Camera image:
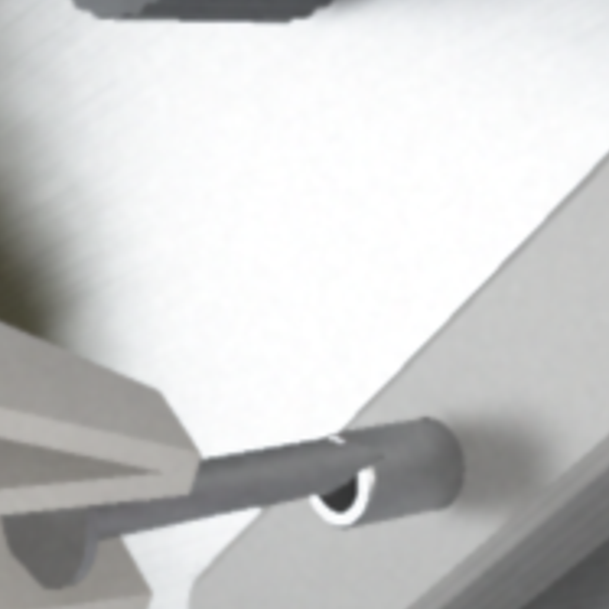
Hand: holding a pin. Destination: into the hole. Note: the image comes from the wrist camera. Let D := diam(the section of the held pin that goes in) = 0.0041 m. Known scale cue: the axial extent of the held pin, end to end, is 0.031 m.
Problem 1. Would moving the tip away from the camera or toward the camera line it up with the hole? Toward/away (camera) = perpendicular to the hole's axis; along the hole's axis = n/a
Away
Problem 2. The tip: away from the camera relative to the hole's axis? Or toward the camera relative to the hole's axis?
Toward
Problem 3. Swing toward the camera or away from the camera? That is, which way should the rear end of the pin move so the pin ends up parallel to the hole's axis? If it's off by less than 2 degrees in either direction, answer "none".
none
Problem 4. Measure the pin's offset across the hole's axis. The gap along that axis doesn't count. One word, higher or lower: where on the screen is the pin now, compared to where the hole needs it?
higher
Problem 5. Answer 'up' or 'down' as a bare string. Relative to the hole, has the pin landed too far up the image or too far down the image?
up
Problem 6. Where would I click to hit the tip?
[381, 454]
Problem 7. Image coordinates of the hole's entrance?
[336, 481]
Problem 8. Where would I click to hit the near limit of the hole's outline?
[359, 477]
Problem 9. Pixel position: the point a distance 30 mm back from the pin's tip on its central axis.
[57, 516]
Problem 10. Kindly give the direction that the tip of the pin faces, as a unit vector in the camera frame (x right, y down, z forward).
[0.77, -0.15, 0.62]
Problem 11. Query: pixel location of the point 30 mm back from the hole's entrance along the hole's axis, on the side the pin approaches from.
[22, 538]
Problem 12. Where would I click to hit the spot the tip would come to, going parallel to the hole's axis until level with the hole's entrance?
[412, 448]
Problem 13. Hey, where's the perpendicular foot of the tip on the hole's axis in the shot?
[305, 486]
